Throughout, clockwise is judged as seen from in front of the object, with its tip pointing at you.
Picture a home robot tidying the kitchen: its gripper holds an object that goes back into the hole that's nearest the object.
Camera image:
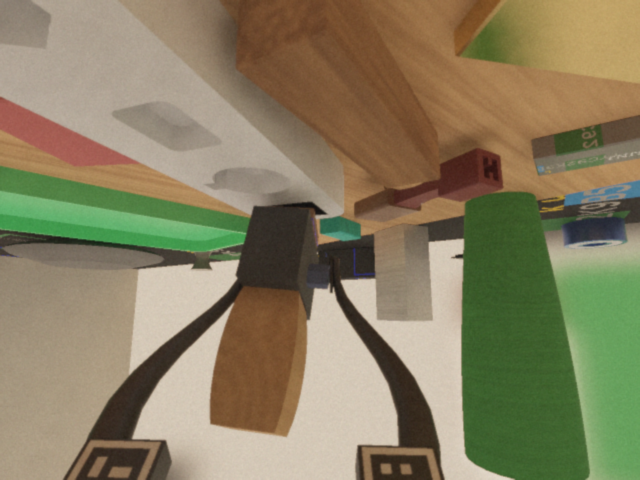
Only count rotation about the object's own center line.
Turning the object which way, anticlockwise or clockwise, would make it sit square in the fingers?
anticlockwise
